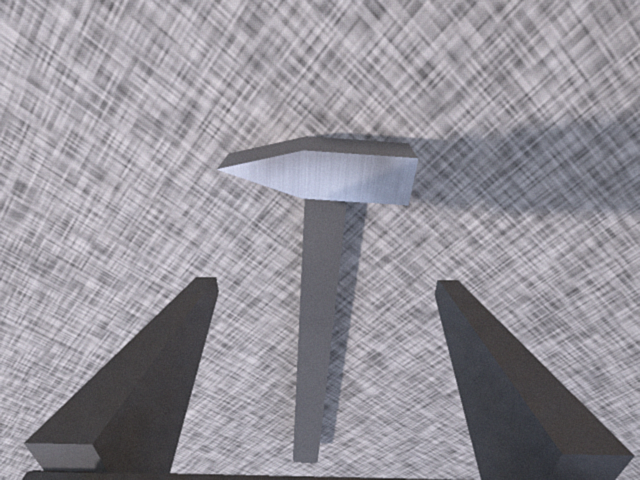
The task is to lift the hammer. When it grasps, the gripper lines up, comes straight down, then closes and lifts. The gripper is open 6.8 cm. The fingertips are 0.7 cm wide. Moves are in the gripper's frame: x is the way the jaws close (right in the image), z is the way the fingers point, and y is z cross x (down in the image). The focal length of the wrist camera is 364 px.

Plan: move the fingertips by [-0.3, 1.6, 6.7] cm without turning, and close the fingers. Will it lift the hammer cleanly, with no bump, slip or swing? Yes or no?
Yes

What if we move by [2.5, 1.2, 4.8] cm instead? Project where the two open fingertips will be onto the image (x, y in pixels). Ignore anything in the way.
[305, 238] and [461, 239]

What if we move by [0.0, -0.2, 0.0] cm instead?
[216, 279] and [436, 282]

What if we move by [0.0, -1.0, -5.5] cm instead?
[125, 435] and [528, 443]

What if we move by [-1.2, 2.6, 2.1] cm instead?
[209, 303] and [380, 305]

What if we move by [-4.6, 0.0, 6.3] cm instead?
[155, 198] and [301, 199]

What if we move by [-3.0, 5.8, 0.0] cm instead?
[164, 399] and [335, 402]

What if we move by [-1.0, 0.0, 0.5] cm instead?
[191, 274] and [401, 276]
